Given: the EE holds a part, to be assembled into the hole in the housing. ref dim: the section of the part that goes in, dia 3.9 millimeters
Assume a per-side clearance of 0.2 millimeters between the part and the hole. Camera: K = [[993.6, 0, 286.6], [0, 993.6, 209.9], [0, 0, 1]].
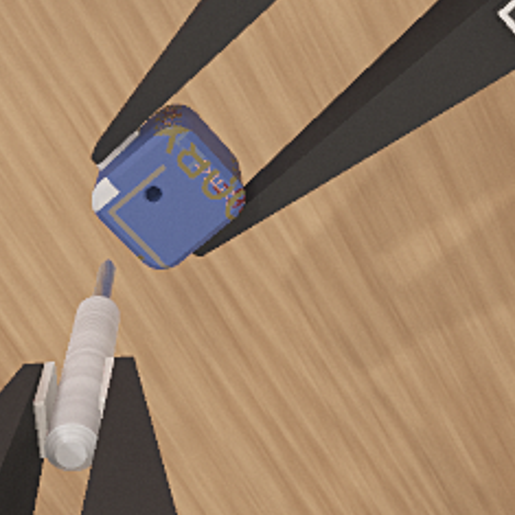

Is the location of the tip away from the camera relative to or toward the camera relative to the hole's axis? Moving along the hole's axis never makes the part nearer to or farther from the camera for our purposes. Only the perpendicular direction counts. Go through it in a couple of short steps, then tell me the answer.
Tip at [109, 259], hole at [153, 195]
Gap along the axis ≈ 22.6 mm
Pushed straight in, it lands at [115, 227]
Its miss has a component of 37.5 px away from the camera
Scale that way ≈ 3.67 px/mm
Offset = 37.5 / 3.67 = 10.2 mm
Final answer: Away
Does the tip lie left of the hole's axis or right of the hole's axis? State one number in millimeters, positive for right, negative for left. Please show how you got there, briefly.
Tip at [109, 259], hole at [153, 195]
Gap along the axis ≈ 22.6 mm
Pushed straight in, it lands at [115, 227]
Its miss has a component of 32.8 px left
Scale that way ≈ 3.93 px/mm
Offset = 32.8 / 3.93 = 8.3 mm
Final answer: -8.3
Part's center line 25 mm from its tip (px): [100, 303]
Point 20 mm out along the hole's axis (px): [150, 221]
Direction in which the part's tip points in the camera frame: [-0.10, -0.32, 0.94]
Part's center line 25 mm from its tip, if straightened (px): [100, 303]
